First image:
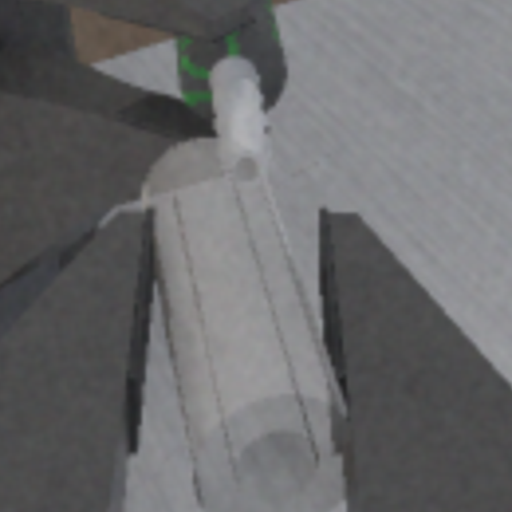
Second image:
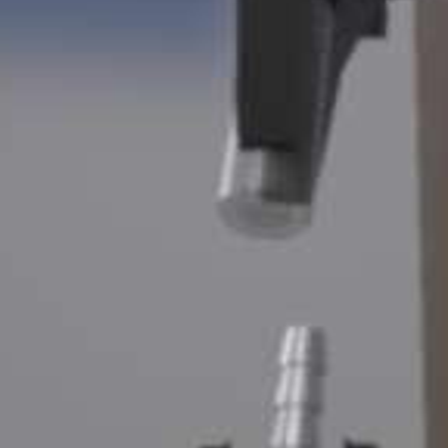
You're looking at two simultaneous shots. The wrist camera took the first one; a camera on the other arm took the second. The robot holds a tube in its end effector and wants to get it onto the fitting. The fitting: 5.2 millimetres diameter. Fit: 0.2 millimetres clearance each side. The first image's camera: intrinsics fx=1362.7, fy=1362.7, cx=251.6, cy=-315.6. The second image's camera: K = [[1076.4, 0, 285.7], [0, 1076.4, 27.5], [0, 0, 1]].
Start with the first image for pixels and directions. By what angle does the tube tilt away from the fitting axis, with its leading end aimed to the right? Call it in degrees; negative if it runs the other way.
-6
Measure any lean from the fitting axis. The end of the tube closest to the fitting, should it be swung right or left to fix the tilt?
It should be swung right.
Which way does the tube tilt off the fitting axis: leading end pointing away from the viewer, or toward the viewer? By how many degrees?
0°
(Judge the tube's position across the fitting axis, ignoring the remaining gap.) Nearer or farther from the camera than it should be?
nearer
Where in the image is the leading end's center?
(204, 192)
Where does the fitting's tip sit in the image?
(247, 169)
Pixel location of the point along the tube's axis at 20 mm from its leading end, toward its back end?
(245, 349)
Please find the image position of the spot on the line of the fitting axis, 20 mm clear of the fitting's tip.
(268, 308)
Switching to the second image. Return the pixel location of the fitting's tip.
(306, 332)
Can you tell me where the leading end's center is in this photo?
(264, 216)
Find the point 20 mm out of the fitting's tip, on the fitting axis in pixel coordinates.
(321, 172)
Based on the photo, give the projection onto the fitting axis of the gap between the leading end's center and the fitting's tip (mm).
11.7
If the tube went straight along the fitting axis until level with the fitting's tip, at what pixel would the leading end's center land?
(252, 314)
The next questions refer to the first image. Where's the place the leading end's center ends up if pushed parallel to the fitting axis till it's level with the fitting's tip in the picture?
(197, 120)
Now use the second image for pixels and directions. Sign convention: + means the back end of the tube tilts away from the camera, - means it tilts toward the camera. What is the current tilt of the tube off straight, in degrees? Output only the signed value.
+5
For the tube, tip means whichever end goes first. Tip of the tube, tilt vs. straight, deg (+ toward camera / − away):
5°
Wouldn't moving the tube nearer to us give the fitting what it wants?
No
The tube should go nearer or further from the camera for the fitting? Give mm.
Further, 3.7 mm.
